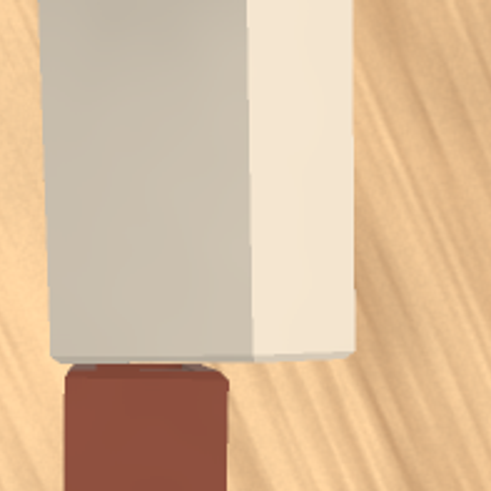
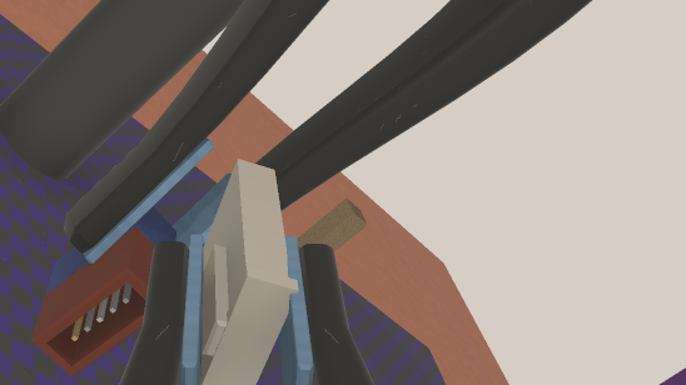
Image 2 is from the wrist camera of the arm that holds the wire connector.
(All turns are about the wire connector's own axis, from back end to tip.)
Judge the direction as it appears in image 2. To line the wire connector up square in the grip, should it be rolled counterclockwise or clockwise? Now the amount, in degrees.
counterclockwise, 18 deg
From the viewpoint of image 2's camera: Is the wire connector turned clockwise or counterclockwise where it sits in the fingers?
clockwise
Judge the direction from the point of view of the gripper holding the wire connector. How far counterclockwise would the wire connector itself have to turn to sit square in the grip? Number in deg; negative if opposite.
18
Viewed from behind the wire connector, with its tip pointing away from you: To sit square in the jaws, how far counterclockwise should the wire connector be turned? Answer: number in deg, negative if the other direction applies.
18
